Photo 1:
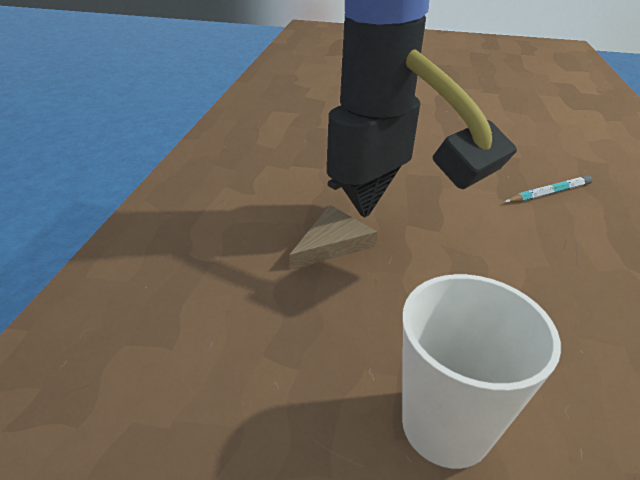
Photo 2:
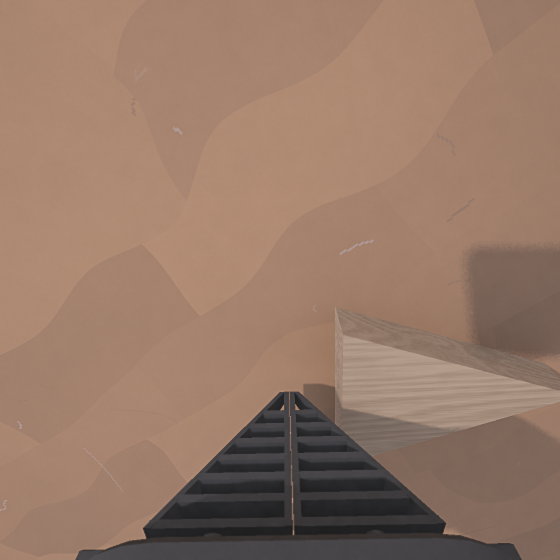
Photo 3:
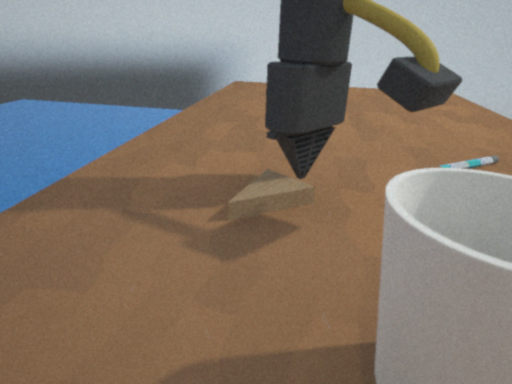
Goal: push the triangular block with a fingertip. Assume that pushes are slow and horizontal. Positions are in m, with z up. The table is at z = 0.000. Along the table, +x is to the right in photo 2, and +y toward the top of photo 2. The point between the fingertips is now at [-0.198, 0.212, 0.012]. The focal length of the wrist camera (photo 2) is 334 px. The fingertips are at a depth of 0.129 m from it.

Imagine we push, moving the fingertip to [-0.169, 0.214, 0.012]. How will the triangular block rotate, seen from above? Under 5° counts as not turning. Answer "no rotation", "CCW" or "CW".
no rotation

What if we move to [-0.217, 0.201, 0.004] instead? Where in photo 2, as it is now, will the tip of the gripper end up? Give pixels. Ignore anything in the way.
[244, 401]

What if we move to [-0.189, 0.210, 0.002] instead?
[310, 383]

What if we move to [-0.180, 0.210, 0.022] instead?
[338, 420]
